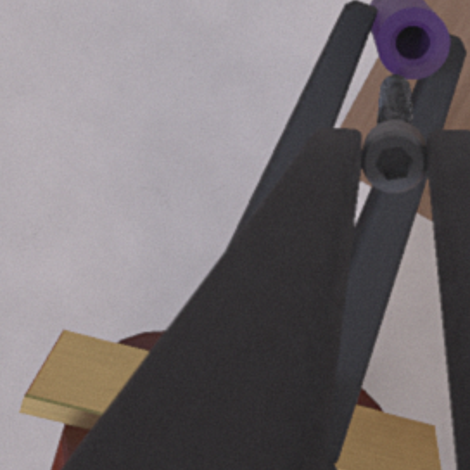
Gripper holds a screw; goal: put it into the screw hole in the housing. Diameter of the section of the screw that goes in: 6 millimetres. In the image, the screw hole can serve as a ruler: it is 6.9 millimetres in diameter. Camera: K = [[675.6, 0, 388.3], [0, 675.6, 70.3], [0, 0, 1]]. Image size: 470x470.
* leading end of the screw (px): (395, 88)
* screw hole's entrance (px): (413, 43)
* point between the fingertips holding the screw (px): (394, 148)
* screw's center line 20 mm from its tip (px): (394, 121)
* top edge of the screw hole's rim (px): (413, 26)
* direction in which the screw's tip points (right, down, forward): [0.01, -0.24, 0.97]

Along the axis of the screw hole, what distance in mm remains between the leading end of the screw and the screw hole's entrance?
Hard to tell when looking along the axis: about 0 to 7 mm. A look from the side would help.
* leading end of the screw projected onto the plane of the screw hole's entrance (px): (393, 82)
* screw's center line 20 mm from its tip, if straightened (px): (406, 121)
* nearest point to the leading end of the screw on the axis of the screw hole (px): (416, 48)

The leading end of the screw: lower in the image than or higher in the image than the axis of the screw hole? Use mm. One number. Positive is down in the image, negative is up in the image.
8

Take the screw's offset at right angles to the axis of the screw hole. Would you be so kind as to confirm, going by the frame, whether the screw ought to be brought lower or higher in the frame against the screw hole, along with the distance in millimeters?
Higher, 8 mm

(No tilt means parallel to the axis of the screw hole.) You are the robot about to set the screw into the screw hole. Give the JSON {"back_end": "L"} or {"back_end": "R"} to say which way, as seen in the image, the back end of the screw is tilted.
{"back_end": "L"}

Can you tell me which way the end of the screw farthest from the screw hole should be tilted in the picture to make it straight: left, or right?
Right

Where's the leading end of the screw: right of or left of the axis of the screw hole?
left

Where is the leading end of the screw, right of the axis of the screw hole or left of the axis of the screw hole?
left
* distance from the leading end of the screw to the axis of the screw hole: 9 mm
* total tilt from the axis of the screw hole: 5 degrees
